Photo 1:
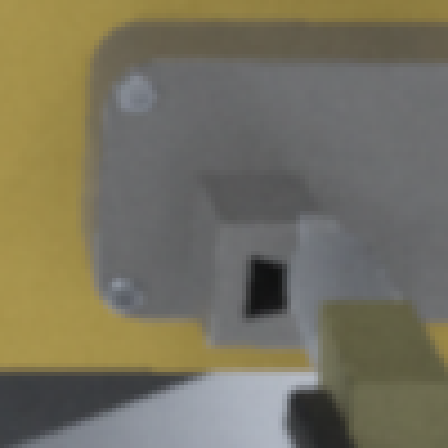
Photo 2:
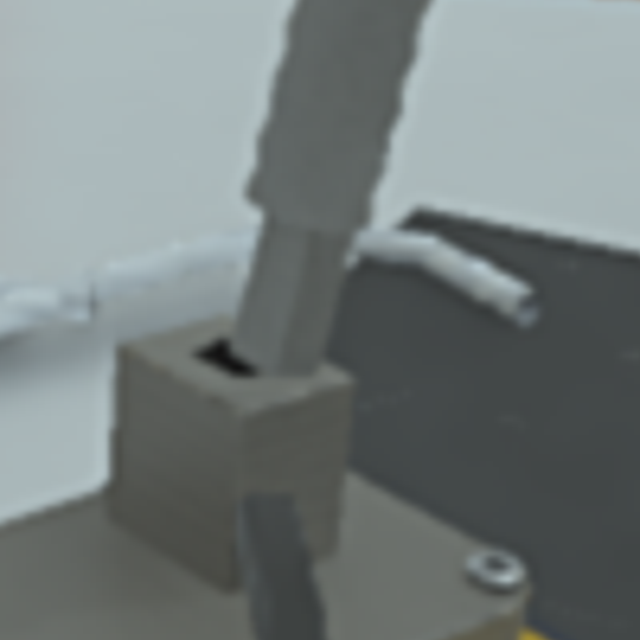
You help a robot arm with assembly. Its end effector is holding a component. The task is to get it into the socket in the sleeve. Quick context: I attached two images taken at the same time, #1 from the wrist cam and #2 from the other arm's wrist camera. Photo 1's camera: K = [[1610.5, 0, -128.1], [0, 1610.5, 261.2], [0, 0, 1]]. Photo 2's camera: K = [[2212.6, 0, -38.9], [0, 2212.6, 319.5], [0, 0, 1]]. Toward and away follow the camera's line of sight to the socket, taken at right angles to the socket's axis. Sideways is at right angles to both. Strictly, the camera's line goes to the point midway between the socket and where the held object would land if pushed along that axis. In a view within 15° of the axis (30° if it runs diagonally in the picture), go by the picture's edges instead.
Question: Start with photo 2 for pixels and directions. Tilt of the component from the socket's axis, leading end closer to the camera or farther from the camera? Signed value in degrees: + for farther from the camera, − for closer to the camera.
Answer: 0
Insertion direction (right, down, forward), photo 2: [-0.03, 0.92, 0.40]
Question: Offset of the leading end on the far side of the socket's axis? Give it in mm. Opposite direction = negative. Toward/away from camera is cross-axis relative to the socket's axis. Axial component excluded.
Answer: -11.4
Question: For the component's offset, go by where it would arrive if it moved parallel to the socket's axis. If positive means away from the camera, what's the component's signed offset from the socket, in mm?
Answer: -11.4 mm
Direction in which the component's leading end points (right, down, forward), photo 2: [-0.17, 0.89, 0.42]
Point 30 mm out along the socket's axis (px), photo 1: x=310, y=378
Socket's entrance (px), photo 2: x=233, y=359
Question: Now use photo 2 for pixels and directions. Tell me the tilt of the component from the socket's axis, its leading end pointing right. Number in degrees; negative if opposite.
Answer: -9
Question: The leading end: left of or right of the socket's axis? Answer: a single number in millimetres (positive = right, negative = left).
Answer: 3.7
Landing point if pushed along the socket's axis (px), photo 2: x=263, y=404
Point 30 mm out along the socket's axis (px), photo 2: x=254, y=109
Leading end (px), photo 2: x=267, y=360
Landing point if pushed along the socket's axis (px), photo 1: x=309, y=226
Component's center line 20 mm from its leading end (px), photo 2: x=311, y=192
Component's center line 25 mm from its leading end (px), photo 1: x=340, y=293
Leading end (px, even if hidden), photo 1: x=317, y=240
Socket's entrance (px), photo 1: x=268, y=288
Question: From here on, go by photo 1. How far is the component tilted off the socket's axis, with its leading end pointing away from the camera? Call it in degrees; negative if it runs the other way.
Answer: 8
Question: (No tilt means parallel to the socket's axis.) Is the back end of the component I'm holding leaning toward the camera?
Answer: Yes.
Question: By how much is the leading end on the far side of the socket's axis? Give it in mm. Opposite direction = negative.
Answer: -6.7
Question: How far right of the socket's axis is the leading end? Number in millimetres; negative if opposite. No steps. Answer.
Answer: 10.0
